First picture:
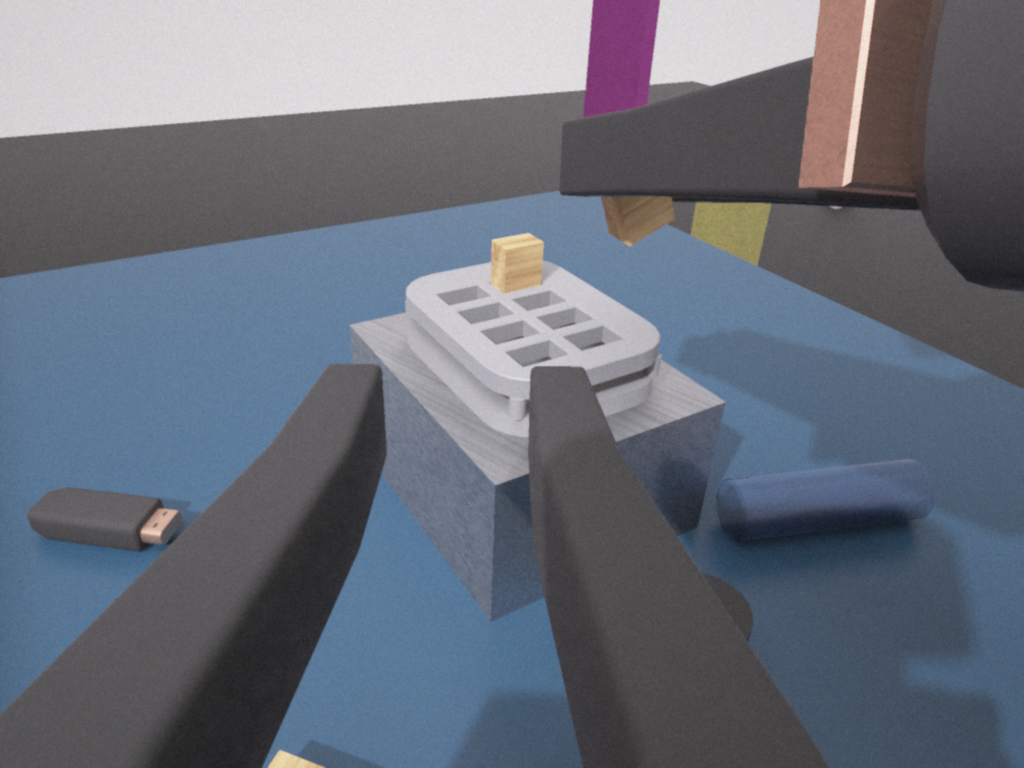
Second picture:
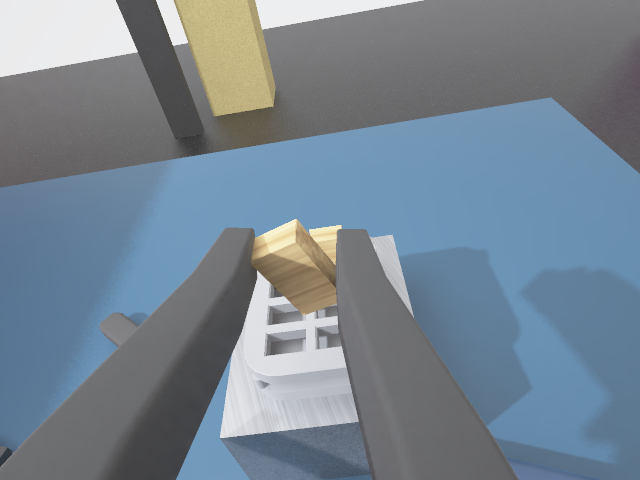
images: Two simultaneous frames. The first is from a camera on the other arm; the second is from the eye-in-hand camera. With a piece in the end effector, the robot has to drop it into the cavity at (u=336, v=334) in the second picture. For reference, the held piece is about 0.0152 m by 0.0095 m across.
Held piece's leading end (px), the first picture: [641, 227]
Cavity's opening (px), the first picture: [593, 336]
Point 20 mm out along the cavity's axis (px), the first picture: [599, 277]
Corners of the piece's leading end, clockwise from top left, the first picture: [609, 234], [652, 208], [674, 220], [629, 247]
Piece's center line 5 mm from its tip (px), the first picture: [638, 211]
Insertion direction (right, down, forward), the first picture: [-0.04, 0.85, 0.52]
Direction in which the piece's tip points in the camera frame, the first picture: [0.26, 0.69, 0.68]
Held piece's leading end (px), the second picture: [324, 296]
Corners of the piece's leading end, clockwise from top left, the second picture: [304, 292], [345, 276], [346, 300], [304, 316]
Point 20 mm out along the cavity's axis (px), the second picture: [329, 302]
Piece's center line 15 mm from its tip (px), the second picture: [299, 268]
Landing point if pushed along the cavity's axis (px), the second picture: [341, 365]
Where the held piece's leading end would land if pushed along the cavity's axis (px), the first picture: [624, 355]

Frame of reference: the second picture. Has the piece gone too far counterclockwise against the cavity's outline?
No

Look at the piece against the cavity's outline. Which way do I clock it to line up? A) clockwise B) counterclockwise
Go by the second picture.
B

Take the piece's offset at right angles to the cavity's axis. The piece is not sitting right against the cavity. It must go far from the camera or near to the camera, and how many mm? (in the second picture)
Far from the camera, by 14 mm.

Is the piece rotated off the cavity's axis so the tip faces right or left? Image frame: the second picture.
Right

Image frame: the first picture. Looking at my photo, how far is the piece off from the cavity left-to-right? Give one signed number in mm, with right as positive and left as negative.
+10 mm

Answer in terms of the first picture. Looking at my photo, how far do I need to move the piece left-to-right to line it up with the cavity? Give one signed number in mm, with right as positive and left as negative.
-10 mm

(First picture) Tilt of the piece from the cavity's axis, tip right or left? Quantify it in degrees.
15 deg right
